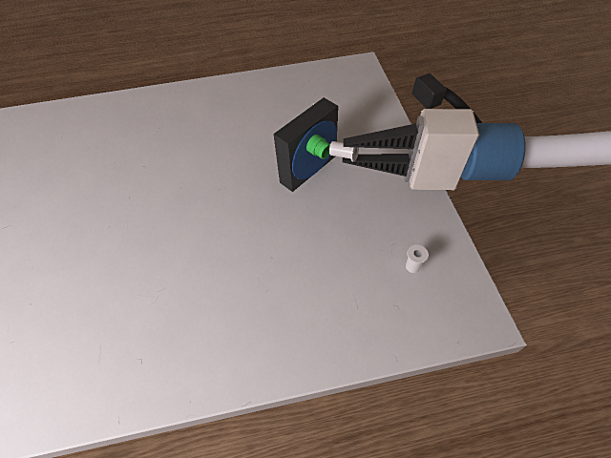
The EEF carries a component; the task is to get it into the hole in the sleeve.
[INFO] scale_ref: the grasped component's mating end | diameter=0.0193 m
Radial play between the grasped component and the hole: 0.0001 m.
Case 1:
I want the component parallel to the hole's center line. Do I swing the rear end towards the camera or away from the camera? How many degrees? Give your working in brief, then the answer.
If it were straight, the component would be seen about 63° from end-on
It's seen about 69° from end-on
Its rear end leans 69 - 63 = 6° away from the camera, so its tip points towards the camera
Answer: Towards, 6 deg
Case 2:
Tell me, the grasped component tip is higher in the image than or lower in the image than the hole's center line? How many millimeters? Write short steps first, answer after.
Tip at (332, 148), hole at (326, 151)
Gap along the axis ≈ 8.1 mm
Pushed straight in, it lands at (327, 145)
Its miss has a component of 5.9 px up in the image
Scale that way ≈ 0.74 px/mm
Offset = 5.9 / 0.74 = 8.0 mm
Answer: Higher, 8.0 mm
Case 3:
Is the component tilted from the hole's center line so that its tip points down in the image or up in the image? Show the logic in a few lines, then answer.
Tip at (332, 148)
30 mm back along its center line: (352, 151)
If it were straight, that would be at (349, 159)
The difference has a component of 8.4 px up in the image
At about 0.77 px/mm, that's 8.4 / 0.77 = 10.9 mm
Its rear end leans asin(10.9 / 30) = 21° that way, so its tip points down in the image
Answer: Down
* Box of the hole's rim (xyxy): [322, 145, 331, 158]
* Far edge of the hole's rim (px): (329, 153)
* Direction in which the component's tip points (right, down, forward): [-0.90, -0.22, 0.37]
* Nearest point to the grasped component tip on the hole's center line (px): (331, 154)
